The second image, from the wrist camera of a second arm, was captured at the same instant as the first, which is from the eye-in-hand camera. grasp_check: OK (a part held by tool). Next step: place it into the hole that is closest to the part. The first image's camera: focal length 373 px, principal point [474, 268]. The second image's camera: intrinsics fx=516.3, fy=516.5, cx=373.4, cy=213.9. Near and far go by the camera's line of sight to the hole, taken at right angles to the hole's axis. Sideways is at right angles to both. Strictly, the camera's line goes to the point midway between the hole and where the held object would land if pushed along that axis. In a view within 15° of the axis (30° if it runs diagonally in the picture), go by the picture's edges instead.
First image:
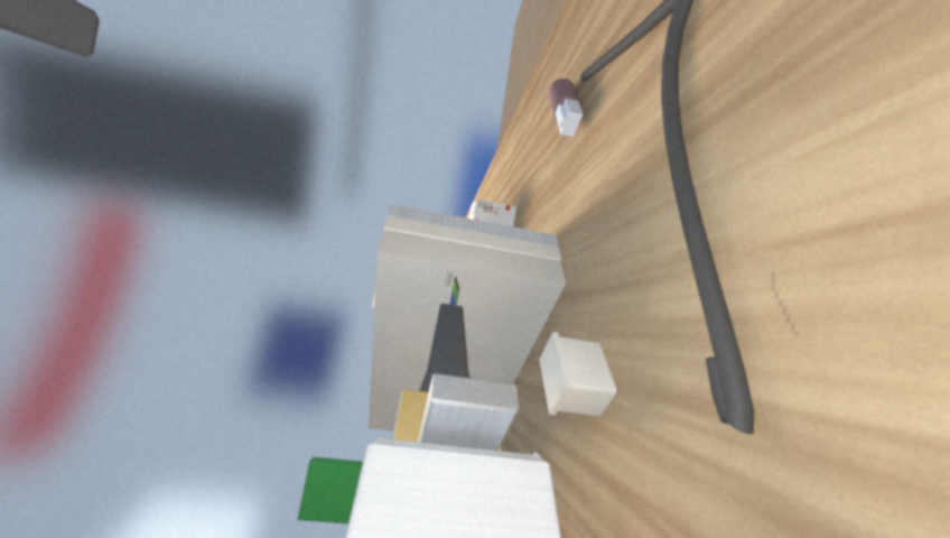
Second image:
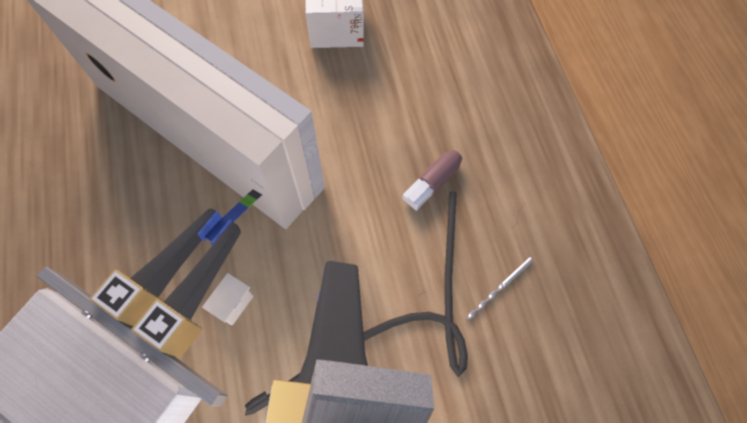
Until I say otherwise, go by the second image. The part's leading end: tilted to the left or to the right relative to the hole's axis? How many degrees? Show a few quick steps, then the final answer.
Leading end at [257, 191]
30 mm back along its center line: [214, 232]
If it were straight, that would be at [217, 234]
The difference has a component of 3.7 px to the left
At about 2.04 px/mm, that's 3.7 / 2.04 = 1.8 mm
Its rear end leans asin(1.8 / 30) = 3° that way, so its leading end points to the right
Answer: right, 3 degrees
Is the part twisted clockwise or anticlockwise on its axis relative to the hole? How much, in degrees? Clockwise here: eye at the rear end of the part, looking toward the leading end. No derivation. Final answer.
anticlockwise, 23 degrees
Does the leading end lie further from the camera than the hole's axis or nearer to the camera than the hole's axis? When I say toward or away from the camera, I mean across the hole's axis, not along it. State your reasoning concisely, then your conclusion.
The second image: leading end at [257, 191], hole at [256, 183]
The first image: leading end at [457, 282], hole at [448, 280]
Let g be the gap along the axis, d the offset away from the second image's camera, and s the offset to the right in the second image
s ≈ 3.3 mm
In the second image it looks 2.8 mm out along the axis: 0.98 g + 0.2 d = 2.8
In the first image it looks 4.1 mm across the axis (right is positive): 0.86 d + 0.5 s = 4.1
Solving: g = 2.3 mm, d = 2.8 mm
Answer: further
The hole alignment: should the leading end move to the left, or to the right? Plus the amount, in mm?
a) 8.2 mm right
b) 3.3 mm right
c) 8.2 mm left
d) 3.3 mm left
d
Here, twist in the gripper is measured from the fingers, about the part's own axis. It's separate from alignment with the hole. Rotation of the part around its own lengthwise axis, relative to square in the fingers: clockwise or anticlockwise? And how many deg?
anticlockwise, 23 degrees
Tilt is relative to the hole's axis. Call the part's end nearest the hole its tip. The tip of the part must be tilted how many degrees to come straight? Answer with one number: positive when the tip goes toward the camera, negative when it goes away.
+4°
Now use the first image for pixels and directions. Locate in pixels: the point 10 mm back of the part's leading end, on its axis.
[454, 298]
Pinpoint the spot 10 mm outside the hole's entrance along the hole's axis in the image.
[447, 295]
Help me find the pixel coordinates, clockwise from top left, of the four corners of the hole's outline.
[448, 272], [452, 273], [449, 287], [445, 286]
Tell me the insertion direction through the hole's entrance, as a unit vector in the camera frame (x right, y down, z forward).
[0.01, -0.67, 0.75]
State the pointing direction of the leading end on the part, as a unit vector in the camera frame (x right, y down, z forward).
[0.10, -0.67, 0.74]
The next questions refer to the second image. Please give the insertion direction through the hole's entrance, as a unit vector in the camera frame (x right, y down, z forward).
[0.61, -0.74, 0.30]
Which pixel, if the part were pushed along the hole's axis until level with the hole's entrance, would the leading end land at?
[260, 188]
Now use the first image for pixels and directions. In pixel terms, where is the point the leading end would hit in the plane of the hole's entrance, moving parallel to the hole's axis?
[457, 278]
